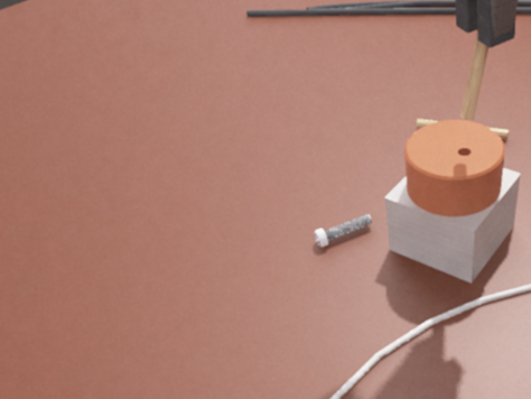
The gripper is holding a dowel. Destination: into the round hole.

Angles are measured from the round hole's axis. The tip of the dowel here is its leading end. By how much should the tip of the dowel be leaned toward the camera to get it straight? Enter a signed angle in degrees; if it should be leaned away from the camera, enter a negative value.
-4°
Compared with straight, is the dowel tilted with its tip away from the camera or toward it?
It's tilted with its tip toward the camera.
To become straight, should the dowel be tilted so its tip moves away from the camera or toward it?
It should be tilted so its tip moves away from the camera.
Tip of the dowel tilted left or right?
Left
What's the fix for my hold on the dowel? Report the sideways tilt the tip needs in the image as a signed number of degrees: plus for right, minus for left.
9°
